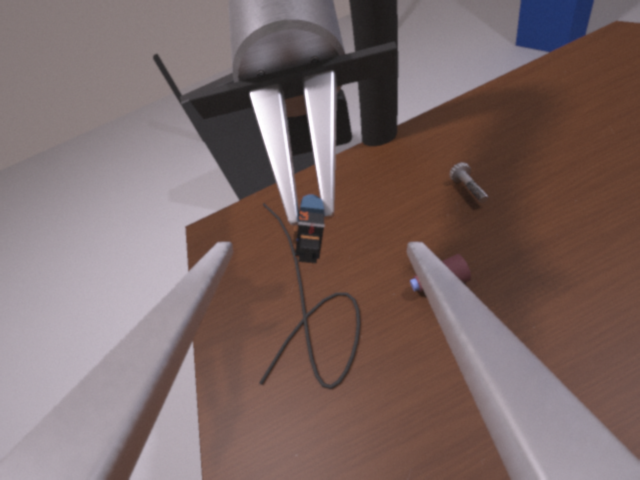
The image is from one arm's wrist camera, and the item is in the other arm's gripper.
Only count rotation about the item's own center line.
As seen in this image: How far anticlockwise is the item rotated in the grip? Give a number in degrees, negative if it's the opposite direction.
-19.6
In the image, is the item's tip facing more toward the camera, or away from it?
Toward
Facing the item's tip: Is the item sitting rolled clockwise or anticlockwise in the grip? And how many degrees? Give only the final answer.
19.6° clockwise
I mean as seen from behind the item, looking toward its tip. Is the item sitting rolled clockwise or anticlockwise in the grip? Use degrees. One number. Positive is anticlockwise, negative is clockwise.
19.6
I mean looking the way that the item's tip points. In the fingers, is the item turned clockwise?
No
